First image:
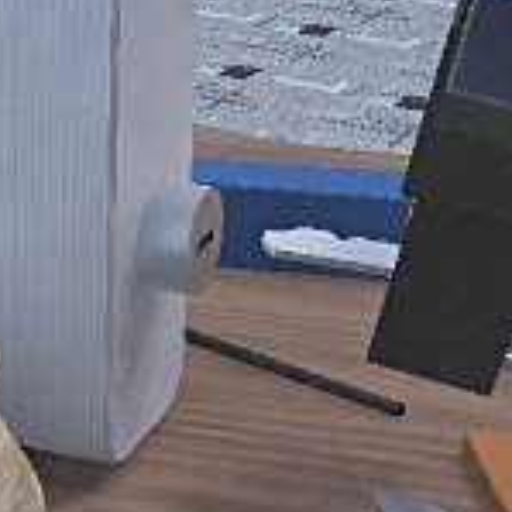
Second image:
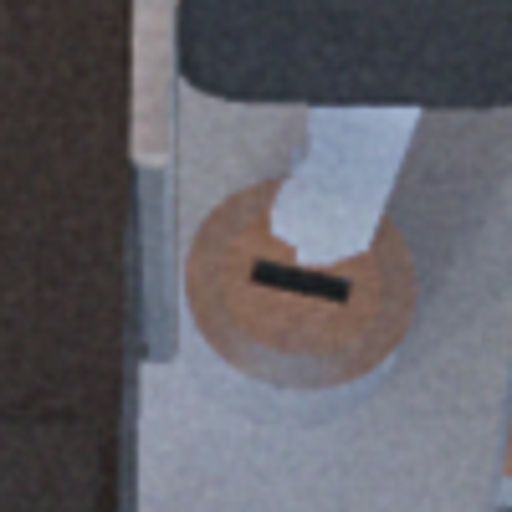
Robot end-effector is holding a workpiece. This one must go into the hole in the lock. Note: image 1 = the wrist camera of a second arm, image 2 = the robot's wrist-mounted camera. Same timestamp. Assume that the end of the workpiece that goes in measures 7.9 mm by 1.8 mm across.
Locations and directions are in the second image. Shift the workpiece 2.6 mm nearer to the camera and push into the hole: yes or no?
No. That move goes the wrong way. Twist the workpiece 13 deg clockwise, as seen from its back end. Move the workpiece 2.6 mm further from the camera. Then push it straight in.
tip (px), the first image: [265, 238]
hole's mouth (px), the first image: [204, 242]
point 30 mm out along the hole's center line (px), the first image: [364, 268]
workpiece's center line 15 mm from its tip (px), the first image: [345, 251]
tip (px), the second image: [311, 253]
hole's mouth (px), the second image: [300, 281]
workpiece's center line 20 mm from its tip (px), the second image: [349, 139]
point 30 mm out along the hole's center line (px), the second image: [353, 118]
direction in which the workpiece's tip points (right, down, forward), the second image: [-0.05, 0.59, 0.81]
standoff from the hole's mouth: 11.4 mm
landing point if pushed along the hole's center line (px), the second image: [293, 307]
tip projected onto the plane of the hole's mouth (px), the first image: [205, 229]
